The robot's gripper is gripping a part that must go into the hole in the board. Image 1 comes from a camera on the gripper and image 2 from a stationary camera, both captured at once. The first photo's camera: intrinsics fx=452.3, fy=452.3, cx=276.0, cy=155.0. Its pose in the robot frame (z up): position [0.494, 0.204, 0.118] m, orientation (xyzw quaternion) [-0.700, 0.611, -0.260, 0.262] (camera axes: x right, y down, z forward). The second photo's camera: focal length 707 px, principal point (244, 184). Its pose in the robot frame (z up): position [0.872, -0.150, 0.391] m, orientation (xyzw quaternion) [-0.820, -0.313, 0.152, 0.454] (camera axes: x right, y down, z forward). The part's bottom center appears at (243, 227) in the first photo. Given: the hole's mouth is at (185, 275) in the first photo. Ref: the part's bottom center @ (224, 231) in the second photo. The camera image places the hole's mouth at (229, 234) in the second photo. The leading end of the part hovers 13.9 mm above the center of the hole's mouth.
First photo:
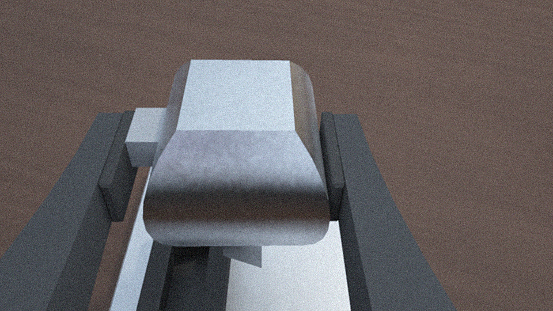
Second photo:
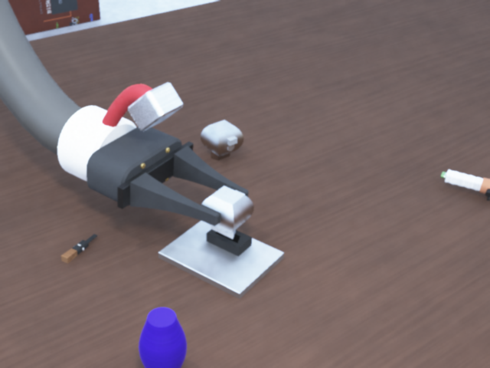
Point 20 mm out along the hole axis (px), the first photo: (175, 228)
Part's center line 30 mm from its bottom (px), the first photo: (239, 127)
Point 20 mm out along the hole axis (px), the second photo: (229, 216)
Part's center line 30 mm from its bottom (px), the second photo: (227, 203)
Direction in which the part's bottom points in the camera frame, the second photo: [-0.09, 0.83, 0.55]
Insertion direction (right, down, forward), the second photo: [-0.03, 0.84, 0.54]
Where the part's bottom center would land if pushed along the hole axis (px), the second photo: (224, 244)
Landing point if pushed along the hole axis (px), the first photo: (244, 258)
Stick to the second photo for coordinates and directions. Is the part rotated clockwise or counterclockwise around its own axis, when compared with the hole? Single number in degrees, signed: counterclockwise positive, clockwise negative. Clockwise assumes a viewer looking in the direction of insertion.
3
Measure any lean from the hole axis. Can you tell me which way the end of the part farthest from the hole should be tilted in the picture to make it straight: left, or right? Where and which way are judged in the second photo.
Left
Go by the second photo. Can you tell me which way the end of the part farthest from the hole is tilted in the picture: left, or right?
Right
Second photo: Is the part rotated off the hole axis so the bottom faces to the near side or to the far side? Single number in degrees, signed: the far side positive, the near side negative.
1
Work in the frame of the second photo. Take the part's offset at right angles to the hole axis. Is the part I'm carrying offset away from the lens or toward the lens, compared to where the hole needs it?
It's offset toward the lens.
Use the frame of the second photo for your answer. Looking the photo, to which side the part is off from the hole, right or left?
Left
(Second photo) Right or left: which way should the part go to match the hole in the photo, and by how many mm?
Right, 4.0 mm
